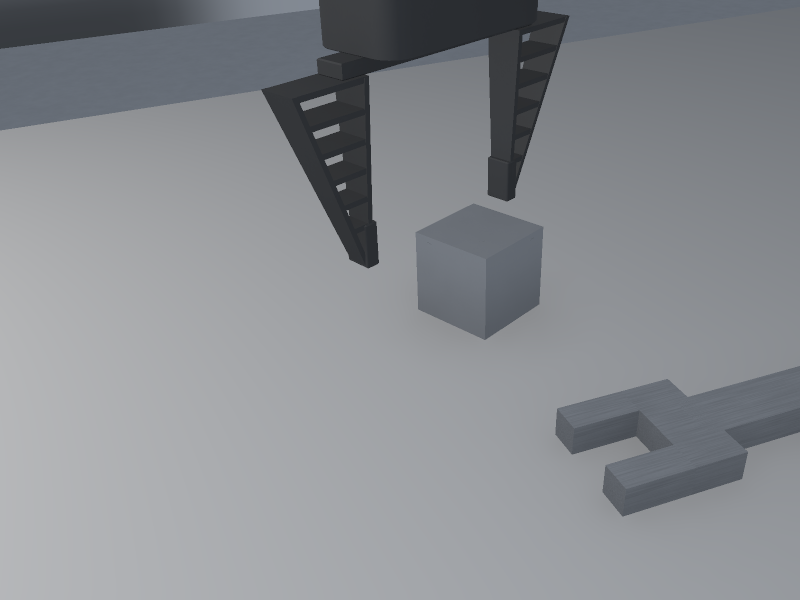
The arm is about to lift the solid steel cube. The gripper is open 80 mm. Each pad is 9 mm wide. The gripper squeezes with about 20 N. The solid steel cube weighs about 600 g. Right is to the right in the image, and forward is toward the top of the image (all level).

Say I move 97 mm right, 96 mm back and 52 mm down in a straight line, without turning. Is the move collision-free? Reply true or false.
false
